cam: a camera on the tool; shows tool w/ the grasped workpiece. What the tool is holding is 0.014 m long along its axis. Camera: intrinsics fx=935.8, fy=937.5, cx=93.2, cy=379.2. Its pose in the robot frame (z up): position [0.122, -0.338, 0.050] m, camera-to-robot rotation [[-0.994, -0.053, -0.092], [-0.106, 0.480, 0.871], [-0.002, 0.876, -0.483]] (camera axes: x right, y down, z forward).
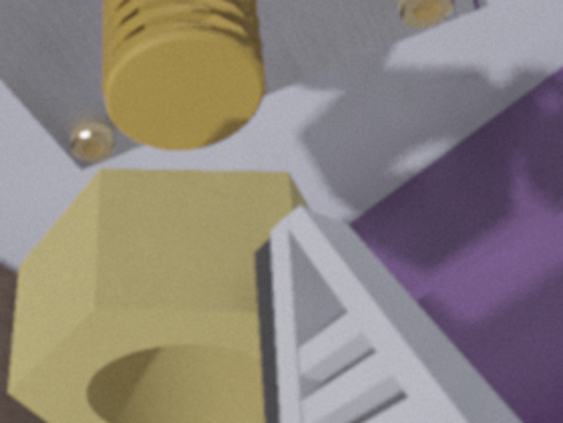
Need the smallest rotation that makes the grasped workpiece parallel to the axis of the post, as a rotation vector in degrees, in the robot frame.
[-1, -2, 0]

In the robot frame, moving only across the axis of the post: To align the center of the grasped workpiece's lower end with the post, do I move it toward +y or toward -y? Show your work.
Move to the right ≈ 1.0 mm, along [-0.97, -0.23, 0.00]
Move away from the viewer ≈ -3.2 mm, along [-0.23, 0.97, 0.00]
y: 1.0 × -0.23 + -3.2 × 0.97 = -3.3 mm
Answer: -y

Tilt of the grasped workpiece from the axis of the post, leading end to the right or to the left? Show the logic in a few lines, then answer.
Leading end at (182, 265)
10 mm back along its center line: (184, 359)
If it were straight, that would be at (187, 360)
The difference has a component of 3.6 px to the left
At about 11.76 px/mm, that's 3.6 / 11.76 = 0.3 mm
Its rear end leans asin(0.3 / 10) = 2° that way, so its leading end points to the right
Answer: Right

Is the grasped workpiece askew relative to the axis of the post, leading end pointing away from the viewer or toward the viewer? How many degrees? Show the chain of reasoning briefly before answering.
If it were straight, the grasped workpiece would be seen about 54° from end-on
It's seen about 53° from end-on
Its rear end leans 54 - 53 = 1° toward the viewer, so its leading end points away from the viewer
Answer: Away, 1°

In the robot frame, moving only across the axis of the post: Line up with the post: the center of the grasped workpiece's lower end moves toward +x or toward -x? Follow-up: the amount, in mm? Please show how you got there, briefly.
Move to the right ≈ 1.0 mm, along [-0.97, -0.23, 0.00]
Move away from the viewer ≈ -3.2 mm, along [-0.23, 0.97, 0.00]
x: 1.0 × -0.97 + -3.2 × -0.23 = -0.2 mm
Answer: -x, 0.2 mm

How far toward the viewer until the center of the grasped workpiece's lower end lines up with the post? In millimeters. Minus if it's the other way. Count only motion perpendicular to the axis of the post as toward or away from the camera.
3.2

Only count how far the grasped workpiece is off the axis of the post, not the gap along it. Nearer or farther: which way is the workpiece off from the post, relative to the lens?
Farther

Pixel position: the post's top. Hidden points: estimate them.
(184, 98)

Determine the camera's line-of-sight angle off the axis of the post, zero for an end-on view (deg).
45°

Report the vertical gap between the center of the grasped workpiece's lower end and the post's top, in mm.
17.2 mm

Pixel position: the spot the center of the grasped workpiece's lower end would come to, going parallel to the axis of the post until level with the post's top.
(175, 123)
